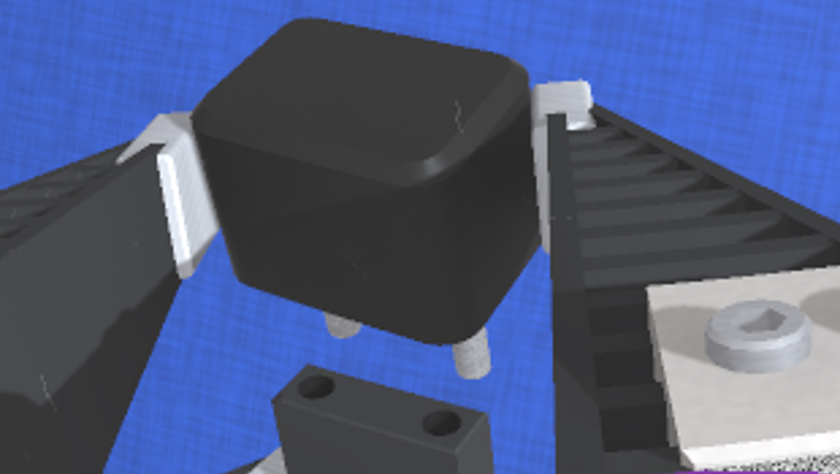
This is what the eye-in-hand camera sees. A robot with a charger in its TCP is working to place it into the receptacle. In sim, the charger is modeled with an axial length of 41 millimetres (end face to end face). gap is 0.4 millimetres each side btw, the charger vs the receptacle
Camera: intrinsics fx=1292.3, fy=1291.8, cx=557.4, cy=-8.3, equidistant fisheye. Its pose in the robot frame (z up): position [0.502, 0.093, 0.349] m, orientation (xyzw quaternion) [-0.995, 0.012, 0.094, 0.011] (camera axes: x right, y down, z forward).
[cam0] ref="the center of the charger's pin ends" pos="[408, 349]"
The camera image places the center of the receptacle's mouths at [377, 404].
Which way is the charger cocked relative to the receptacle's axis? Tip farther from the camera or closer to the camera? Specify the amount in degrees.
8.9 degrees farther

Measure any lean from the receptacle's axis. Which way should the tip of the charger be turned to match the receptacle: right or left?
Left

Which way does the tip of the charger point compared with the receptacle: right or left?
Right

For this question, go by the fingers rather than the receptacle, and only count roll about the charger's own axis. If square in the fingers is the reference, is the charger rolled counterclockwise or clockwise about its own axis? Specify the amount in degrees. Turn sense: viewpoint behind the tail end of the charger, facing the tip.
27.5 degrees clockwise

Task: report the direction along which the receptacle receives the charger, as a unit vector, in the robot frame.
[-0.04, -0.93, -0.37]

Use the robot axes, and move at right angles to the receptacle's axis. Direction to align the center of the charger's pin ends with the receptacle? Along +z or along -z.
+z

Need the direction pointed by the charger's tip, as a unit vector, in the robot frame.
[-0.04, -0.85, -0.52]

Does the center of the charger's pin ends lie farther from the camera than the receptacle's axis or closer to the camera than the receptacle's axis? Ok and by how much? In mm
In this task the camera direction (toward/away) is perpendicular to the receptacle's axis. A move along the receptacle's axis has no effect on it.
0.4 mm farther

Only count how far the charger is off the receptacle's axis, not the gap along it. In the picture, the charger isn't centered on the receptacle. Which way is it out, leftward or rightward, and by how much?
Rightward, 4.9 mm

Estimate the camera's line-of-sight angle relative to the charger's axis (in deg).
45.4

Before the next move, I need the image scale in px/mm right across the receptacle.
7.7

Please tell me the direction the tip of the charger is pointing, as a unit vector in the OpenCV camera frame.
[0.07, 0.86, 0.50]

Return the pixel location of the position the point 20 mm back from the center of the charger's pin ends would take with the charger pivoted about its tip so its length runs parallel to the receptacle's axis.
[391, 214]

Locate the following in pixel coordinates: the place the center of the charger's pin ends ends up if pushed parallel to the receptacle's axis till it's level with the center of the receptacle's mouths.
[414, 398]
